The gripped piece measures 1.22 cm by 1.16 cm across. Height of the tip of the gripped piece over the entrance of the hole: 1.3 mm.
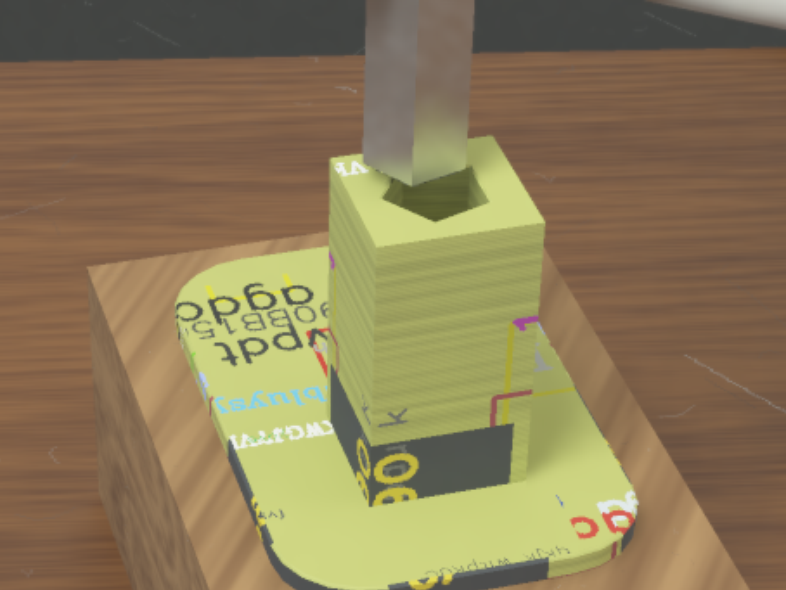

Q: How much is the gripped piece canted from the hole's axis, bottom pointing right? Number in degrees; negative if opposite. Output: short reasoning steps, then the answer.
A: Bottom at [414, 162]
20 mm back along its center line: [420, 11]
If it were straight, that would be at [420, 11]
The difference has a component of 0.0 px left
At about 8.76 px/mm, that's 0.0 / 8.76 = 0.0 mm
Its upper end leans asin(0.0 / 20) = 0° that way
Answer: 0
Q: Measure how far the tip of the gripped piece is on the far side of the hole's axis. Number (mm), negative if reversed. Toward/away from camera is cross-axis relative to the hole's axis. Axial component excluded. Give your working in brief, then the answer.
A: Bottom at [414, 162], hole at [436, 189]
Gap along the axis ≈ 1.3 mm
Pushed straight in, it lands at [414, 172]
Its miss has a component of 16.7 px away from the camera
Scale that way ≈ 4.55 px/mm
Offset = 16.7 / 4.55 = 3.7 mm
Answer: 3.7
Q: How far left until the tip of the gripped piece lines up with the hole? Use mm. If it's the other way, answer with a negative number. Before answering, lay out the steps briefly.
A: Bottom at [414, 162], hole at [436, 189]
Gap along the axis ≈ 1.3 mm
Pushed straight in, it lands at [414, 172]
Its miss has a component of 22.2 px left
Scale that way ≈ 8.42 px/mm
Offset = 22.2 / 8.42 = 2.6 mm
Answer: -2.6
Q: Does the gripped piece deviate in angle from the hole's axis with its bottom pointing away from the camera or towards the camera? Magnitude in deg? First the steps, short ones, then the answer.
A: If it were straight, the gripped piece would be seen about 58° from end-on
It's seen about 58° from end-on
Its upper end leans 58 - 58 = 0°
Answer: 0°
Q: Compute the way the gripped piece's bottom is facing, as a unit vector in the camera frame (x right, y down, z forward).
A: [-0.01, 0.74, 0.67]
